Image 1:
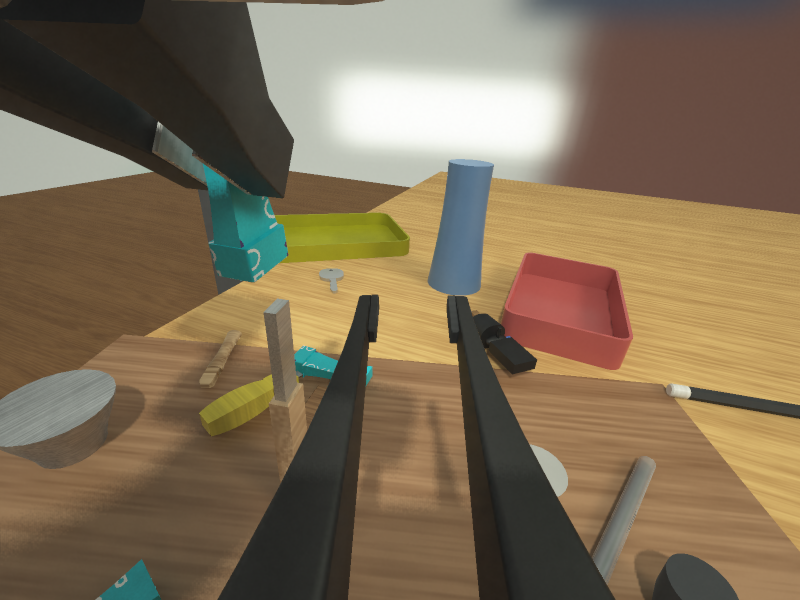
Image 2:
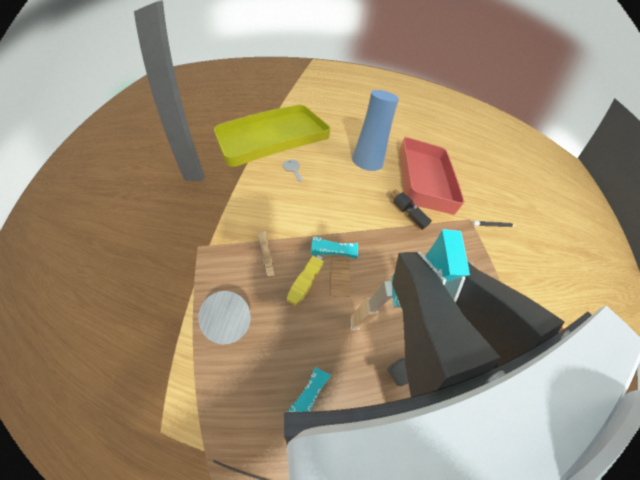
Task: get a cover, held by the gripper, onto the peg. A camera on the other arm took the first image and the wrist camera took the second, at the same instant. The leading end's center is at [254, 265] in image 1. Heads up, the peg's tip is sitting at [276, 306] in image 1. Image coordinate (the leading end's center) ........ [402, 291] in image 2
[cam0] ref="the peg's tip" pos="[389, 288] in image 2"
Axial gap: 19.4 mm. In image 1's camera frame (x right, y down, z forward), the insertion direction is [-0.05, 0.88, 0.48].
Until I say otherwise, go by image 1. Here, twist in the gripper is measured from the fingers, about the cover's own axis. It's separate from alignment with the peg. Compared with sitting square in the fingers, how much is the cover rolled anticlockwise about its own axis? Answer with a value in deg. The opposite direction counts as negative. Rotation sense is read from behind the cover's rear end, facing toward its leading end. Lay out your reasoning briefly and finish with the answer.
Across its leading end, its midline runs from [237, 262] to [273, 268]
Square in the fingers, that would run from [235, 263] to [274, 267]
So it's rolled about 7° clockwise
=> -7
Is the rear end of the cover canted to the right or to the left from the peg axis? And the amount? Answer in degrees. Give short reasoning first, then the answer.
Leading end at [254, 265]
20 mm back along its center line: [240, 201]
If it were straight, that would be at [246, 199]
The difference has a component of 5.7 px to the left
At about 3.84 px/mm, that's 5.7 / 3.84 = 1.5 mm
Its rear end leans asin(1.5 / 20) = 4° that way, so its leading end points to the right
=> 4 degrees left
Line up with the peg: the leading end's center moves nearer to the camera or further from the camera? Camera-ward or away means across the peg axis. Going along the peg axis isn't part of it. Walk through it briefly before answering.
Image 1: leading end at [254, 265], peg at [276, 306]
Image 2: leading end at [402, 291], peg at [389, 288]
Let g be the gap along the axis, d the offset away from image 1's camera, and s the offset to the right in image 1
s ≈ -5.1 mm
In image 1 it looks 13.2 mm out along the axis: 0.87 g + 0.49 d + 0.01 s = 13.2
In image 2 it looks 6.9 mm across the axis (right is positive): -0.99 d + 0.14 s = 6.9
Solving: g = 19.6 mm, d = -7.7 mm
=> Further
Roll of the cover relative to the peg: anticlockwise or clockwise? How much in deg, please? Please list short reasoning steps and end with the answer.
Across its leading end, its midline runs from [237, 262] to [273, 268]
Matched to the peg, that would run from [235, 263] to [274, 267]
So it's rolled about 7° clockwise
=> 7 degrees clockwise
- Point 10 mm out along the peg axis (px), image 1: [273, 280]
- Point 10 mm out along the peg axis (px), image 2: [394, 282]
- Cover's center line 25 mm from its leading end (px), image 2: [421, 277]
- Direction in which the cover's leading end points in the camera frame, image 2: [-0.06, 0.49, 0.87]
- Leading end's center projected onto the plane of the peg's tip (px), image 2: [390, 301]
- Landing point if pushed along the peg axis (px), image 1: [262, 319]
